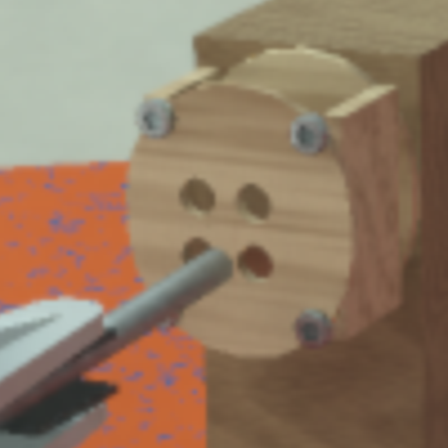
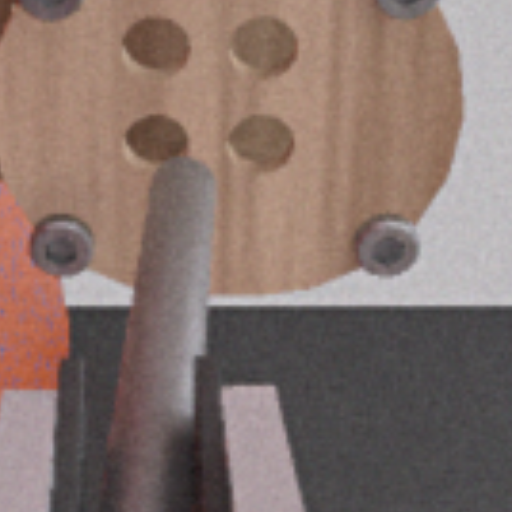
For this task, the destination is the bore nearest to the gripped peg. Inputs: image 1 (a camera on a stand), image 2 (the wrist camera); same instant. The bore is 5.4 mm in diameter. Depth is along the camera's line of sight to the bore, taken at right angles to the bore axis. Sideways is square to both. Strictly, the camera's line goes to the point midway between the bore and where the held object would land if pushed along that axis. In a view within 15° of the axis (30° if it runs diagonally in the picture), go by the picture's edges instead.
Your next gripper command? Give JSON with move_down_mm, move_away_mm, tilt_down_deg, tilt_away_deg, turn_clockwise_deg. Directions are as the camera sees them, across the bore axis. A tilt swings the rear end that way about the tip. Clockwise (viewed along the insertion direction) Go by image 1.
{"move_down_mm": 2.3, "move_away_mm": 0.4, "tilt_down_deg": -1, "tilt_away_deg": -4, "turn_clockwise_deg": 0}
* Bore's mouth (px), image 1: (254, 263)
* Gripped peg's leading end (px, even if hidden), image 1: (219, 264)
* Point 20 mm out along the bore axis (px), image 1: (185, 305)
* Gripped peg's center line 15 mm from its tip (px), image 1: (161, 301)
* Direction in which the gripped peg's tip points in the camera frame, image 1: [0.51, -0.40, 0.76]
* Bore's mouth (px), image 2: (156, 144)
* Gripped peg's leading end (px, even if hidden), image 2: (183, 183)
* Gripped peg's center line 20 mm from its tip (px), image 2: (168, 316)
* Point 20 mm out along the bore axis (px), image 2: (153, 275)
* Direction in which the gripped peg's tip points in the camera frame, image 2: [0.07, -0.44, 0.90]
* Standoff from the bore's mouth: 8.3 mm
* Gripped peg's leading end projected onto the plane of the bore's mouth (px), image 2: (183, 134)
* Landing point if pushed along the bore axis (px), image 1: (248, 247)
